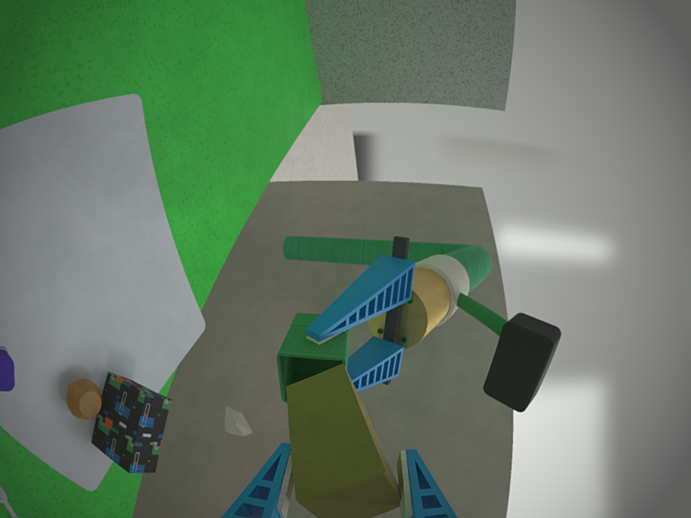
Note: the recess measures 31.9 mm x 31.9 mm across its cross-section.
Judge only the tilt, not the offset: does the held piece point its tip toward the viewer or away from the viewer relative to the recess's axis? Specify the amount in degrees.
6° away
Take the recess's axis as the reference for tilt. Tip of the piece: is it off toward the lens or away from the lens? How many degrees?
Away from the lens, 6°
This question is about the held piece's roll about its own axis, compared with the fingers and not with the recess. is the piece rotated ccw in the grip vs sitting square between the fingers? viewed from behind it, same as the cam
yes
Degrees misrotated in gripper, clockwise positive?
-23°
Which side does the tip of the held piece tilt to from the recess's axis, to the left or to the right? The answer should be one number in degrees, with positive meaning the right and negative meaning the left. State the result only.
-14
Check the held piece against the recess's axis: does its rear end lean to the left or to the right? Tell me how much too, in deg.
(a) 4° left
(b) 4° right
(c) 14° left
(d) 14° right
d
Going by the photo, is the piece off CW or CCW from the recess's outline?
It's off 22° CCW.
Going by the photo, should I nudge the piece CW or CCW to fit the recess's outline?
Nudge it 22° CW.
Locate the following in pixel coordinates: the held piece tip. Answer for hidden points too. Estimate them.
(326,395)
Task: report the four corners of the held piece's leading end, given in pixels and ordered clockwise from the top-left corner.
(288,385), (341,364), (361,402), (312,421)
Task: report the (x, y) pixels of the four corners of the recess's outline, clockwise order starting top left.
(279,355), (342,360), (341,405), (284,400)
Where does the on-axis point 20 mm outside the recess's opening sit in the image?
(305,408)
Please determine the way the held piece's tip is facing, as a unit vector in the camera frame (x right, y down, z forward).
[-0.20, -0.22, 0.96]
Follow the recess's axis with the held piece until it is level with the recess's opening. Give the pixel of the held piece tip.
(328,384)
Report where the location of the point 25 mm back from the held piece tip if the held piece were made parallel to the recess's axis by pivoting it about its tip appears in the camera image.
(320,432)
